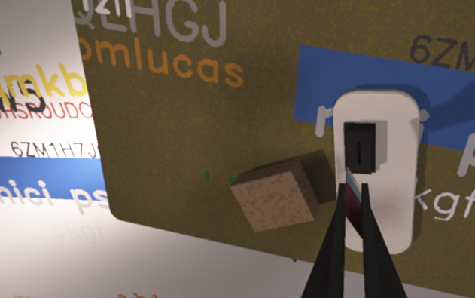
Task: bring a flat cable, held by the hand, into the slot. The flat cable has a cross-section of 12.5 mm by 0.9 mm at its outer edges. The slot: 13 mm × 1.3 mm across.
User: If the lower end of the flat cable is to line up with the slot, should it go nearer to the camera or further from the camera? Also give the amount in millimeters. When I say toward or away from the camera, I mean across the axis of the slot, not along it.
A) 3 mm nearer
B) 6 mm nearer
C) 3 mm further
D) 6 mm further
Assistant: A

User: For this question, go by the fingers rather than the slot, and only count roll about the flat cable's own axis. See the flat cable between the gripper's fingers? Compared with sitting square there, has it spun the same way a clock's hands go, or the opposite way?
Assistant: It has spun the opposite way to a clock's hands, by 29°.

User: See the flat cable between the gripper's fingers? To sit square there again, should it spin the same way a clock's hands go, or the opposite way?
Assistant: It should spin the same way as a clock's hands, by 29°.

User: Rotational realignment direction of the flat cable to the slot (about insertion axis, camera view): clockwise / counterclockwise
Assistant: clockwise

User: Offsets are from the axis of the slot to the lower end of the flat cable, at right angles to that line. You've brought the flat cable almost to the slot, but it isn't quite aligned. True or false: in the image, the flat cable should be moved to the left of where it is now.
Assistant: False

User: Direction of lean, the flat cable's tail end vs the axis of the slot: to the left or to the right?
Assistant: right

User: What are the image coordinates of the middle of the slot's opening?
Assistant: (359, 153)

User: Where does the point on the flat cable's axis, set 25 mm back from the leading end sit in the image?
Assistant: (353, 222)

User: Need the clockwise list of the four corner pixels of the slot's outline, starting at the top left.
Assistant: (357, 142), (360, 142), (360, 165), (358, 165)

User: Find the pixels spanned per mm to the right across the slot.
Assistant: 2.0

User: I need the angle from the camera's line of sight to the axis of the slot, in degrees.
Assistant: 31°

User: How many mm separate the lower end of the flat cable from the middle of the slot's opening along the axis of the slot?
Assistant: 16 mm

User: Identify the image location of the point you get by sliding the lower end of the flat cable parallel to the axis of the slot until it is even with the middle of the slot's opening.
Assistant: (356, 158)

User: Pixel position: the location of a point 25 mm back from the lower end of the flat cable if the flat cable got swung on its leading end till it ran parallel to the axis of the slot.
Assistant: (347, 221)

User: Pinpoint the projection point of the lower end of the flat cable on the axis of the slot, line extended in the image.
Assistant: (356, 173)
